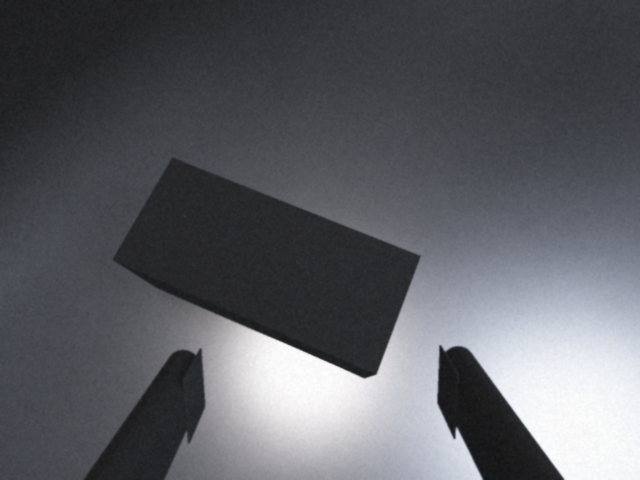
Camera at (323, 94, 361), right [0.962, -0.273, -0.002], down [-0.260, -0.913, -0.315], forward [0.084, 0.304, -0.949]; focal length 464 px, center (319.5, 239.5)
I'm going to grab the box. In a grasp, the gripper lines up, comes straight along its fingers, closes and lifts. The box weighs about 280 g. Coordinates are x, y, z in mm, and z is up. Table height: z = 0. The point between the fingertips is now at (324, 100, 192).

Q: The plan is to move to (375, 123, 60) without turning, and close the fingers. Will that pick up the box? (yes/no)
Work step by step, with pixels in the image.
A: Open fingertips: (323, 325) and (450, 323)
Their height above the table: 60 mm
Way in: a finger hits the box at (324, 351).
Answer: no
